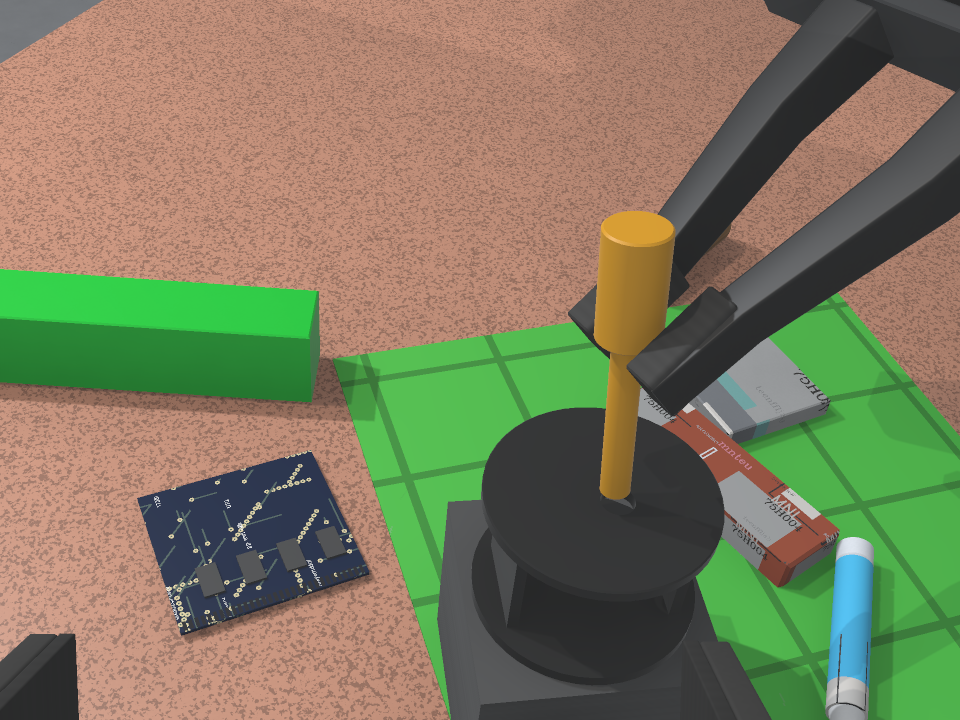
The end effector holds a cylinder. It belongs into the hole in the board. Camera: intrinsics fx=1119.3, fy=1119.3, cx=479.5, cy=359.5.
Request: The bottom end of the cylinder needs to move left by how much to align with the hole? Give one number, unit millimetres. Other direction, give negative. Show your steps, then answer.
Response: Tip at (614, 491), hole at (618, 501)
Gap along the axis ≈ 4.7 mm
Pushed straight in, it lands at (611, 503)
Its miss has a component of 5.6 px left
Scale that way ≈ 4.02 px/mm
Offset = 5.6 / 4.02 = 1.4 mm
=> -1.4

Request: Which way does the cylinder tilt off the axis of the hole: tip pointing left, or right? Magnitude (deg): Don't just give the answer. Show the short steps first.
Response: Tip at (614, 491)
50 mm back along its center line: (629, 322)
If it were straight, that would be at (651, 340)
The difference has a component of 25.5 px left
At about 4.57 px/mm, that's 25.5 / 4.57 = 5.6 mm
Its top leans asin(5.6 / 50) = 6° that way, so its tip points right
=> right, 6°

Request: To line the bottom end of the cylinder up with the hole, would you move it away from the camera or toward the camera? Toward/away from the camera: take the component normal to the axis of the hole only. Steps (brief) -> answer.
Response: Tip at (614, 491), hole at (618, 501)
Gap along the axis ≈ 4.7 mm
Pushed straight in, it lands at (611, 503)
Its miss has a component of 3.9 px toward the camera
Scale that way ≈ 2.97 px/mm
Offset = 3.9 / 2.97 = 1.3 mm
=> away

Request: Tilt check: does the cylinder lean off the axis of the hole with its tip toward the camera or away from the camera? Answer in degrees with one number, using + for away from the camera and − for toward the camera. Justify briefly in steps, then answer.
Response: If it were straight, the cylinder would be seen about 42° from end-on
It's seen about 49° from end-on
Its top leans 49 - 42 = 7° away from the camera, so its tip points toward the camera
=> -7

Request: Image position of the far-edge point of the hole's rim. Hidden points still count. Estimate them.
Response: (621, 488)

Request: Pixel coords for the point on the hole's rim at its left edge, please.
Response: (600, 496)

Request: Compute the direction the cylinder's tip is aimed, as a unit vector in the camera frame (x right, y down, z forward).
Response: [0.00, 0.82, 0.57]

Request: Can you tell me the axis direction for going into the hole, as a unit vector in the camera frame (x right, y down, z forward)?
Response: [-0.08, 0.74, 0.67]
